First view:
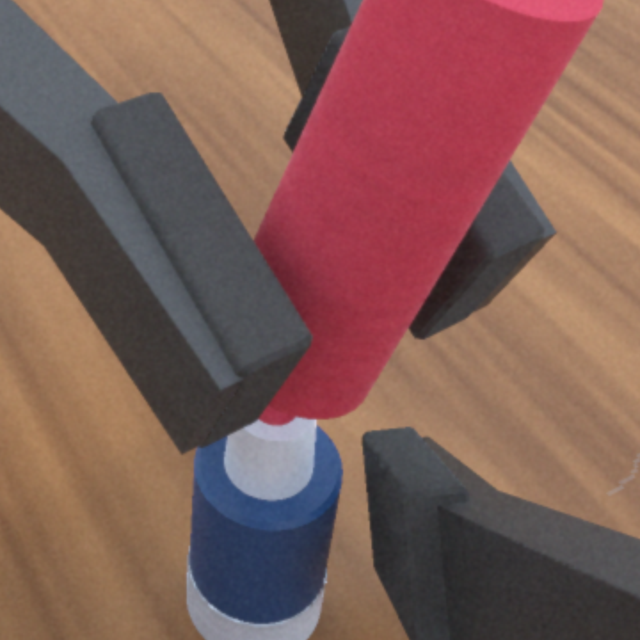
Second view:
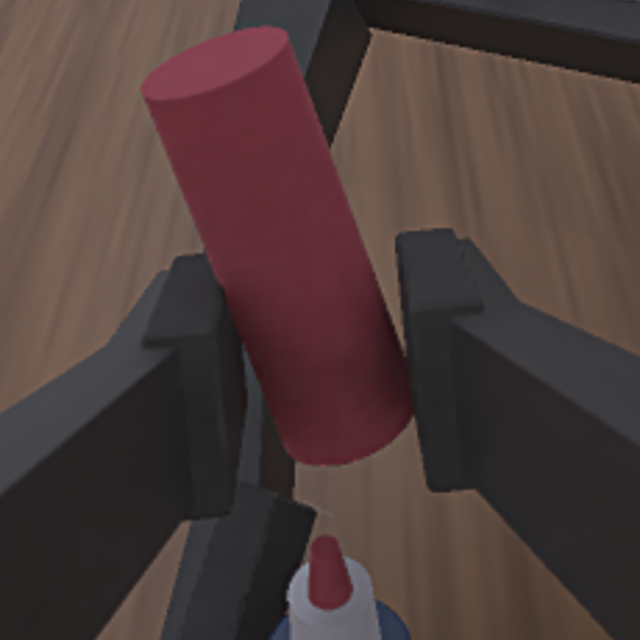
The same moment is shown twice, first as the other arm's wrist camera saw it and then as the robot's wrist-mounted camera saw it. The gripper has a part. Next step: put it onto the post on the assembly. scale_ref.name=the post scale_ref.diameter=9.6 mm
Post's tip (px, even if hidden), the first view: [279, 367]
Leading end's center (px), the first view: [292, 354]
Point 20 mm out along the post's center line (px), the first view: [296, 215]
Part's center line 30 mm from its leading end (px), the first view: [434, 86]
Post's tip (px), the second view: [324, 546]
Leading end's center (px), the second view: [351, 417]
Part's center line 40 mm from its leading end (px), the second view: [217, 71]
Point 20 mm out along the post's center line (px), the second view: [305, 390]
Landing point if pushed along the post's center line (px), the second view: [359, 493]
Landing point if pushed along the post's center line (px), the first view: [283, 428]
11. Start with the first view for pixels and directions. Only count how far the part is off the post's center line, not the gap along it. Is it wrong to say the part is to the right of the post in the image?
No
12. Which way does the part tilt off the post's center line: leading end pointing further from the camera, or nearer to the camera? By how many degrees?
Nearer, 3 degrees
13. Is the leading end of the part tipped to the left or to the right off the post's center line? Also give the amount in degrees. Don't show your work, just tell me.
Left, 15 degrees
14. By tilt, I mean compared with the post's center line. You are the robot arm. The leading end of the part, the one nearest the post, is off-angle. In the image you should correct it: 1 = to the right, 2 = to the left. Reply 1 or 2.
1
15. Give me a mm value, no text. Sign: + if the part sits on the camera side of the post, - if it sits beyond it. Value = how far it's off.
7.4
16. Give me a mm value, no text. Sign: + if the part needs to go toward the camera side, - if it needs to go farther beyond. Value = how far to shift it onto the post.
-7.4
